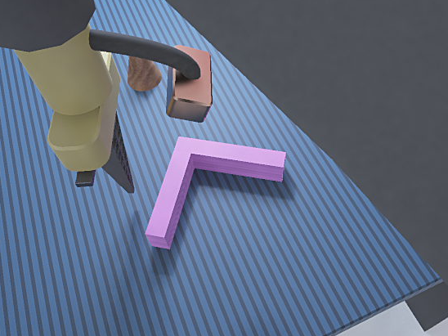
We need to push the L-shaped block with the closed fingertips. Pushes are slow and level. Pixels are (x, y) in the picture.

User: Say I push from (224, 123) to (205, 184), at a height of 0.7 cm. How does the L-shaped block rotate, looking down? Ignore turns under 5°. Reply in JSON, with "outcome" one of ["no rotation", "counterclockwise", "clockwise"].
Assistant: {"outcome": "no rotation"}
